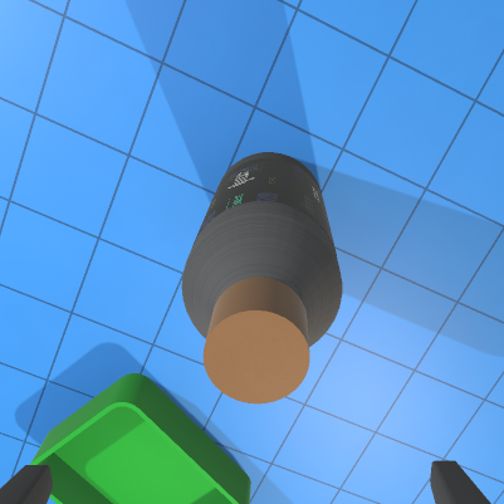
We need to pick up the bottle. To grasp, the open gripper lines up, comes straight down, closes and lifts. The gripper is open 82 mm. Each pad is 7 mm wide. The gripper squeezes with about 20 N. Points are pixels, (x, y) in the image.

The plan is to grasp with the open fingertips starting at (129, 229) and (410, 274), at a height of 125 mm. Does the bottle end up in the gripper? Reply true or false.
false
